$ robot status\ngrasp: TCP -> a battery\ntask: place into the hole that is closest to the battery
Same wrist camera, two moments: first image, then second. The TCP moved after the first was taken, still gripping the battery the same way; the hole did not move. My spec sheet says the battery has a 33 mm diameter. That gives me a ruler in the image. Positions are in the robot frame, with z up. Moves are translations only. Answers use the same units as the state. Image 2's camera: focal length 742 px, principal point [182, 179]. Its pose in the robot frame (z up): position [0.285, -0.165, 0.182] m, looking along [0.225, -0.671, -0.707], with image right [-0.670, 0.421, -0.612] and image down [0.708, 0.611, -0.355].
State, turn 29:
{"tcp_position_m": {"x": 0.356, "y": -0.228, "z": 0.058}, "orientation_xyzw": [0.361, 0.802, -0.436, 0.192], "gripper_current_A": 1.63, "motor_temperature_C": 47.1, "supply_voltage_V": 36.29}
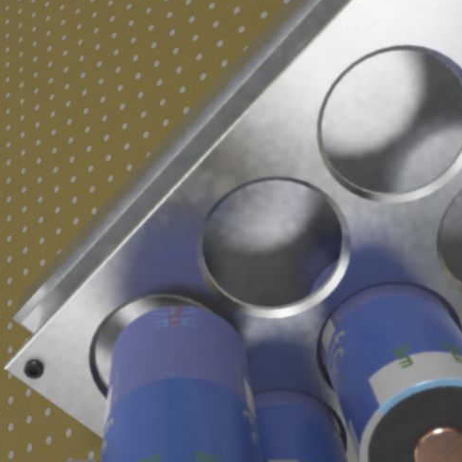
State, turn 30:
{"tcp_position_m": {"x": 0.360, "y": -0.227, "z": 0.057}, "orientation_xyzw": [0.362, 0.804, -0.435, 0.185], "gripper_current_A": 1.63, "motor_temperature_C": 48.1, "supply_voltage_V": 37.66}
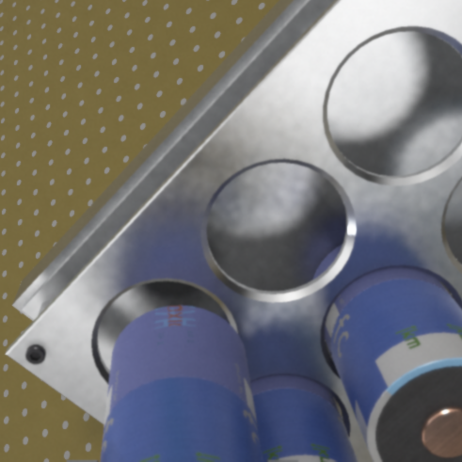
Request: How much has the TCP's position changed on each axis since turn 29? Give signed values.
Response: {"x": 0.004, "y": 0.001, "z": -0.001}
